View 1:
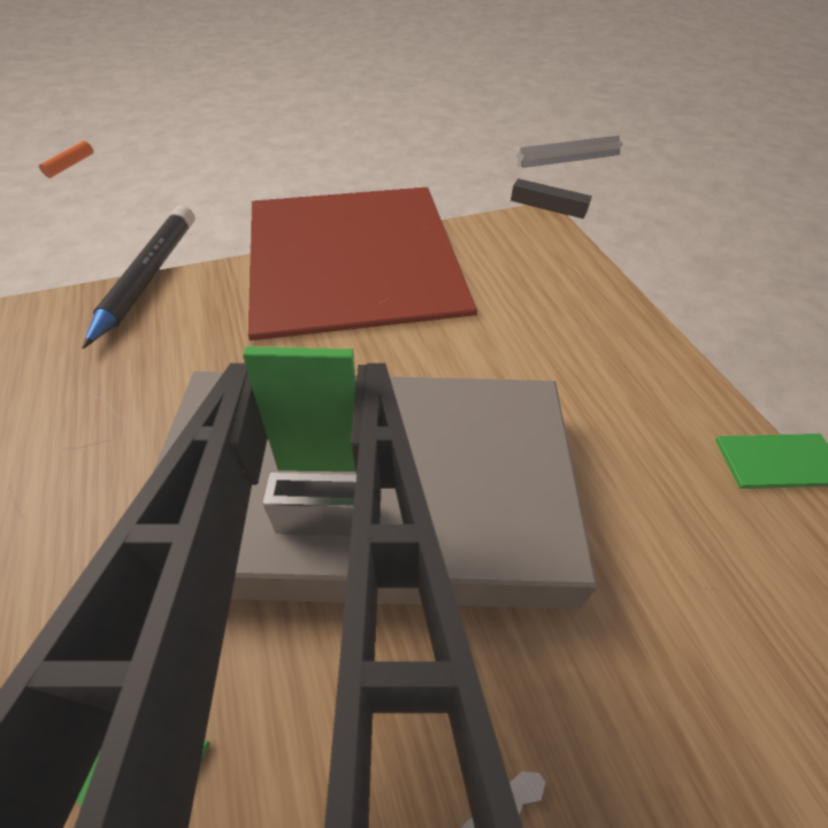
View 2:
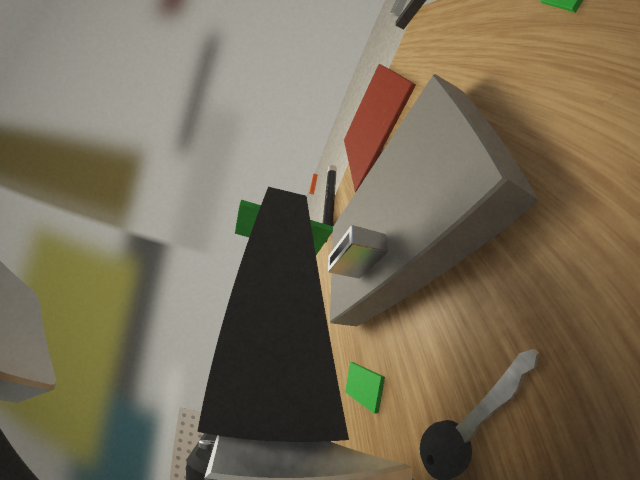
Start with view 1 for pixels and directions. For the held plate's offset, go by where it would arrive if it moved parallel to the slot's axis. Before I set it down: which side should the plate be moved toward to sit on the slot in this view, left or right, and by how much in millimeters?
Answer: Left, 1.4 millimeters
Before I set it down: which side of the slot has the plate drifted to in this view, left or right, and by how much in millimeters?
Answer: Right, 1.4 millimeters
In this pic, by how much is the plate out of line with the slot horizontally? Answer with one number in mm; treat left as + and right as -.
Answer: -1.4 mm
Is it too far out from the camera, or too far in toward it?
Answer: Too far out from the camera, 1.2 mm.
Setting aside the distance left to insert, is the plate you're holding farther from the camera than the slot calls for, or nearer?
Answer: Farther
